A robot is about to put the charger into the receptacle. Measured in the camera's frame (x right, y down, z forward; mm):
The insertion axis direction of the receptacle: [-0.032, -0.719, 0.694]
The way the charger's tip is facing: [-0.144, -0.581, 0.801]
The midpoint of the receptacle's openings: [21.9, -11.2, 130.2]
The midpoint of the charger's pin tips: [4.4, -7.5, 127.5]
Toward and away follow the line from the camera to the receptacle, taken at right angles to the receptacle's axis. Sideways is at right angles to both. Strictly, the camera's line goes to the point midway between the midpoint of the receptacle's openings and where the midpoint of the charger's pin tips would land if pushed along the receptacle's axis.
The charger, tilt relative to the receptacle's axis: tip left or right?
left

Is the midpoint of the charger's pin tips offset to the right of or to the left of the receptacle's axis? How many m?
0.017 m left

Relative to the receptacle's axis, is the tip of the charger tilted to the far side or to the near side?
far side
